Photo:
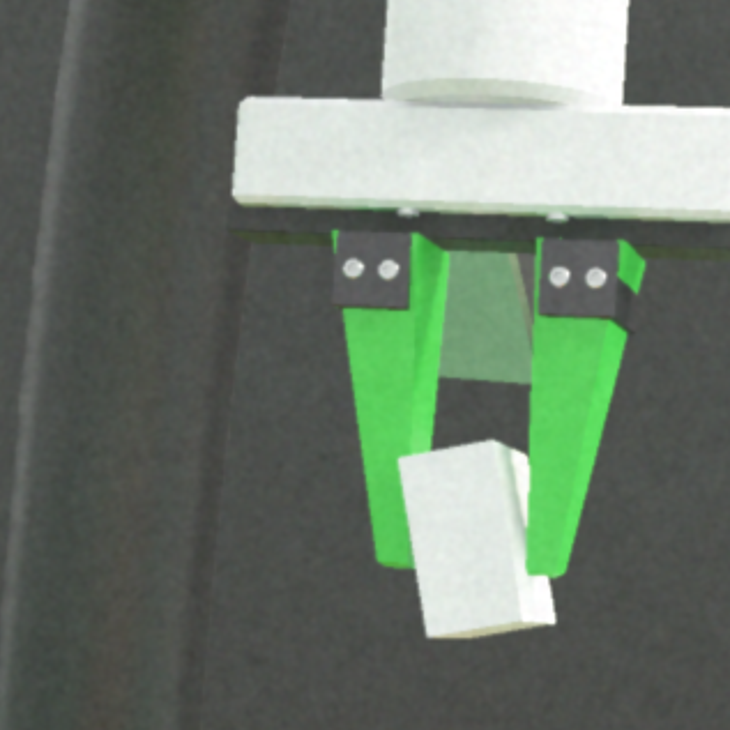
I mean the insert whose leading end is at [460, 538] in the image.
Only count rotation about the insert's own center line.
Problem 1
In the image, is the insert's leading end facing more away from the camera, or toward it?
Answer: Toward

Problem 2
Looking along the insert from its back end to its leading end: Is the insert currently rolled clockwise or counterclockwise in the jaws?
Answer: Clockwise
